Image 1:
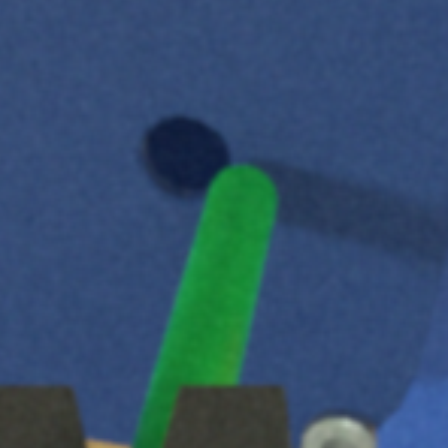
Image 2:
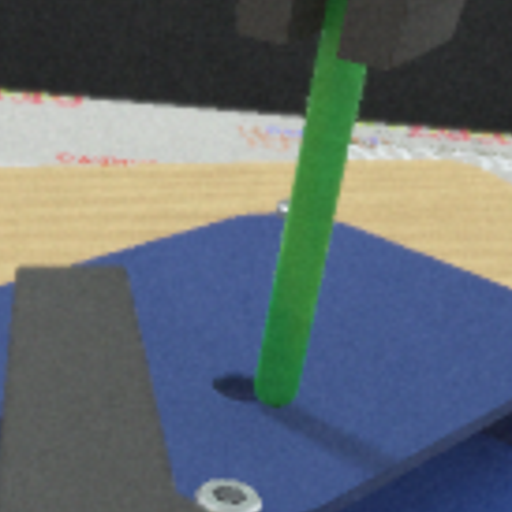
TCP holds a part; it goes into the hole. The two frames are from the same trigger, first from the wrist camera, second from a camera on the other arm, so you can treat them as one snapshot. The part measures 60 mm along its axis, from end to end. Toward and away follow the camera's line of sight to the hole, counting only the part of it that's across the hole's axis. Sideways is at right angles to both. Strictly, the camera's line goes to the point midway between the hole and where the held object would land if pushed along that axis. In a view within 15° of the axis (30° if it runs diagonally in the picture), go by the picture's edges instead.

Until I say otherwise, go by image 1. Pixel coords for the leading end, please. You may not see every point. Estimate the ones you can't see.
[247, 184]
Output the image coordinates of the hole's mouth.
[185, 161]
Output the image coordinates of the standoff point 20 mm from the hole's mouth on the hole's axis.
[141, 288]
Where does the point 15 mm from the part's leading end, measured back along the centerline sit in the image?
[222, 277]
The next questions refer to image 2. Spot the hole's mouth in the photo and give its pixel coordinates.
[243, 387]
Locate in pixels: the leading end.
[272, 404]
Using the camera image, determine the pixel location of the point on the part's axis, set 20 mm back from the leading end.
[303, 249]
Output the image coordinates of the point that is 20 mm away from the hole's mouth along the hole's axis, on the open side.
[272, 234]
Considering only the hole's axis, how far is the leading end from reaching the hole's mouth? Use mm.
0 mm
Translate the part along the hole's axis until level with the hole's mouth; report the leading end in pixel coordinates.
[272, 405]
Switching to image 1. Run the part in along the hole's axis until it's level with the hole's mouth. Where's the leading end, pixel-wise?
[247, 184]
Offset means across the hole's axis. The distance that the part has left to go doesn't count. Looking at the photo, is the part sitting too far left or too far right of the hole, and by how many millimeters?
Too far right, 5 mm
